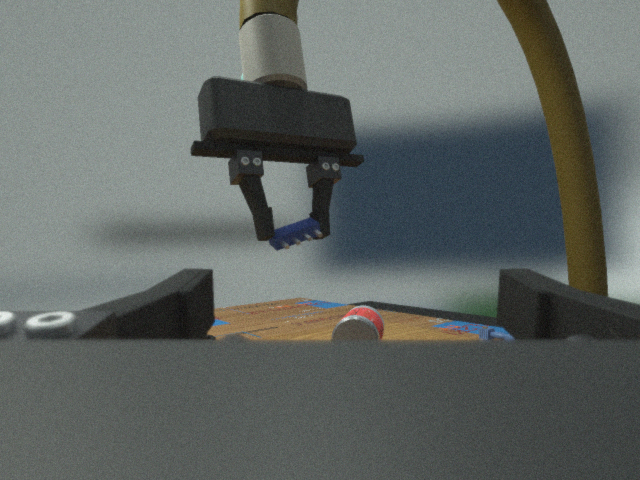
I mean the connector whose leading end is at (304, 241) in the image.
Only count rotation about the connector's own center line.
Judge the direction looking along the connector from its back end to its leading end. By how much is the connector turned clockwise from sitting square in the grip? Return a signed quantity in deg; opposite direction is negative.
19
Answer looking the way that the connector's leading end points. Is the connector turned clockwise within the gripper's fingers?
Yes
